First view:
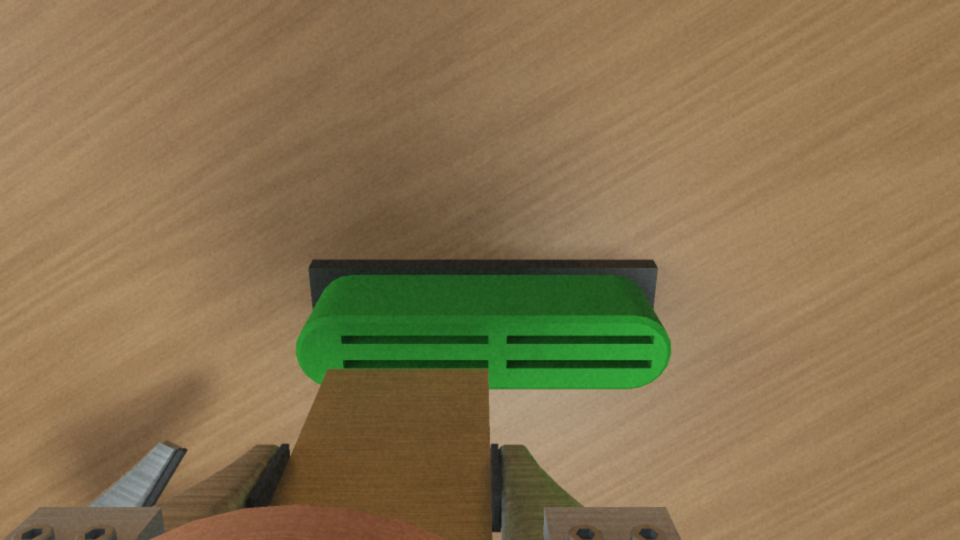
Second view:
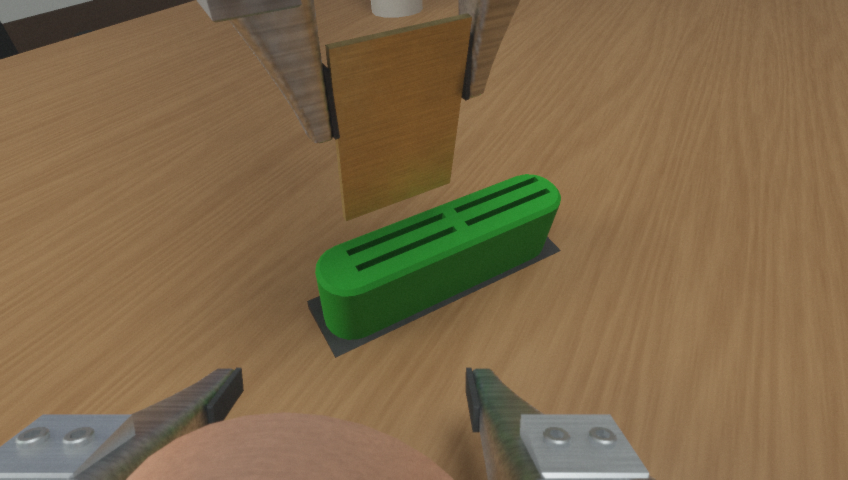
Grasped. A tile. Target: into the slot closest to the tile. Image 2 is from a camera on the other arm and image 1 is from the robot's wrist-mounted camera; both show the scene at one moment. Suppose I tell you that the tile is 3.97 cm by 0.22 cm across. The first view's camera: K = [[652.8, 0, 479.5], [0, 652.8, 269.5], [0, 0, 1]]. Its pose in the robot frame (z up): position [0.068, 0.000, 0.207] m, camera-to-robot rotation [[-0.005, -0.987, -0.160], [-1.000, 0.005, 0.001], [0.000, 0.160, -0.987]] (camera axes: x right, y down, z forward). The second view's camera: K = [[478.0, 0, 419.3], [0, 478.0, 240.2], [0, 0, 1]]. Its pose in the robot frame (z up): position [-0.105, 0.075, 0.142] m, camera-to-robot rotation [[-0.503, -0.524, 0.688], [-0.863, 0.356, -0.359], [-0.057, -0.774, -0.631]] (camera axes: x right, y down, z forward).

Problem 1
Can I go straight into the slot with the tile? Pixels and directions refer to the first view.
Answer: Yes. It's lined up and straight, so guide it straight in.
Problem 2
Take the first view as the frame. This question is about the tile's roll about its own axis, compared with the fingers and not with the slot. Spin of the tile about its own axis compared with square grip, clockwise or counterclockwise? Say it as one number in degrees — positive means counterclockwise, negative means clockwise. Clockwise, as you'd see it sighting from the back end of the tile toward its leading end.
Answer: 0.0
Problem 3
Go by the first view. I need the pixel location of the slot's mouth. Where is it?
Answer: (414, 339)
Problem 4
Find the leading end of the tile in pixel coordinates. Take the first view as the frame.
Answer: (408, 372)
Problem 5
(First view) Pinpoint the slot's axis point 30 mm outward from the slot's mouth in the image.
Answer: (402, 400)
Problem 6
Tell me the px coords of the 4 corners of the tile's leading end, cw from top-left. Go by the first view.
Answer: (327, 368), (488, 368), (488, 376), (328, 376)
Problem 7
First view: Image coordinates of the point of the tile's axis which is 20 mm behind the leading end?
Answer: (398, 419)
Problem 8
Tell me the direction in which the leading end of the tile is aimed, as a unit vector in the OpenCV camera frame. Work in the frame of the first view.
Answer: [0.00, -0.37, 0.93]
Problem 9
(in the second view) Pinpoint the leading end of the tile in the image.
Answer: (398, 199)
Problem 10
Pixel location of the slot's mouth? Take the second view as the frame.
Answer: (397, 233)
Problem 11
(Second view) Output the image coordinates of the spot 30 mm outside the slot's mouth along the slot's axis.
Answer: (399, 171)
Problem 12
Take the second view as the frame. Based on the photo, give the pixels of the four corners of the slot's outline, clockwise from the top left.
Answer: (345, 250), (442, 212), (446, 217), (349, 256)
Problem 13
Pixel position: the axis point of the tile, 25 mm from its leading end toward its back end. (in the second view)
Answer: (400, 140)
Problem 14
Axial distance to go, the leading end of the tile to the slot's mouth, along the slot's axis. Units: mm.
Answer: 17.4 mm
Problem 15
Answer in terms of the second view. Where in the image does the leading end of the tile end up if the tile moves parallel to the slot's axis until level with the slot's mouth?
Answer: (397, 233)
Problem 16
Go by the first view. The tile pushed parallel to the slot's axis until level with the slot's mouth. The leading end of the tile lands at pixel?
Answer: (414, 339)
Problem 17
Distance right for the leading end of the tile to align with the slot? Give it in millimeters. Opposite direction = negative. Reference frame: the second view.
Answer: 0.0
